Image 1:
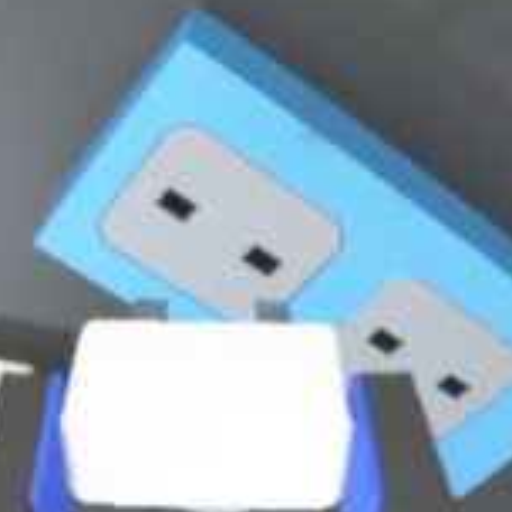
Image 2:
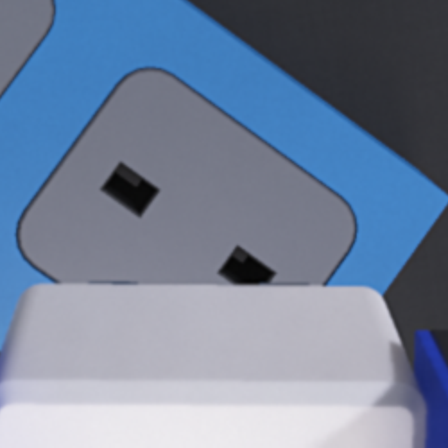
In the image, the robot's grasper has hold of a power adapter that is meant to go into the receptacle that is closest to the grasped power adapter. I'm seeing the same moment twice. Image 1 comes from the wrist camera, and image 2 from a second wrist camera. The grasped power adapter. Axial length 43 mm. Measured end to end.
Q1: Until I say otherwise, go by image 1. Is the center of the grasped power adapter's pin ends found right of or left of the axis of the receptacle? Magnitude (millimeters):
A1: Right, 1 mm
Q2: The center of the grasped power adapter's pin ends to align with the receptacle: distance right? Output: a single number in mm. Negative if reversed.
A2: -1
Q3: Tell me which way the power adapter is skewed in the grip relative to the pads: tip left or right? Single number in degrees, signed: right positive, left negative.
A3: 2
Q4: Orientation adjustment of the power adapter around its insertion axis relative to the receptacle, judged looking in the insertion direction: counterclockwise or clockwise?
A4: clockwise
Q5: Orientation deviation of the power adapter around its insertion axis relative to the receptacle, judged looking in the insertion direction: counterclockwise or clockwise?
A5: counterclockwise
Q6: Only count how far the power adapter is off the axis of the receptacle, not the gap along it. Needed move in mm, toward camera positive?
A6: -1 mm
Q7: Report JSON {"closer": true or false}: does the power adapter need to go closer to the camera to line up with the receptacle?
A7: {"closer": false}
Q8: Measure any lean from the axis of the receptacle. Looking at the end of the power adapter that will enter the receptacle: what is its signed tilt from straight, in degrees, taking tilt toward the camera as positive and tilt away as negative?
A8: -5°
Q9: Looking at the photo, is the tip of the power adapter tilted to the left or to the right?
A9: To the left.
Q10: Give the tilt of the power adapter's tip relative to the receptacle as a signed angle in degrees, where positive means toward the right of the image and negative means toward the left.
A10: -3°
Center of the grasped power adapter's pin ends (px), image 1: (211, 307)
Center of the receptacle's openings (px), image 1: (219, 233)
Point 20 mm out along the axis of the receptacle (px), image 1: (211, 290)
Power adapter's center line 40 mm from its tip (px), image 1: (205, 454)
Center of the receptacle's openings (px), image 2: (188, 231)
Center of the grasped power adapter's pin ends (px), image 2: (198, 295)
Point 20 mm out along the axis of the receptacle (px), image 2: (199, 273)
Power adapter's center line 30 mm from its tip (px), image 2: (202, 414)
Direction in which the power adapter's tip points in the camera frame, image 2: [-0.03, -0.09, 1.00]
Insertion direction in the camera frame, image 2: [-0.09, -0.01, 1.00]
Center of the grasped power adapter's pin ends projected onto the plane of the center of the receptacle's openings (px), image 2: (184, 237)
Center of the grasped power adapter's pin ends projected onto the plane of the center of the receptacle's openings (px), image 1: (222, 230)
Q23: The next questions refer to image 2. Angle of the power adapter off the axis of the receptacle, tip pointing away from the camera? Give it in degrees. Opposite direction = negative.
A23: -3
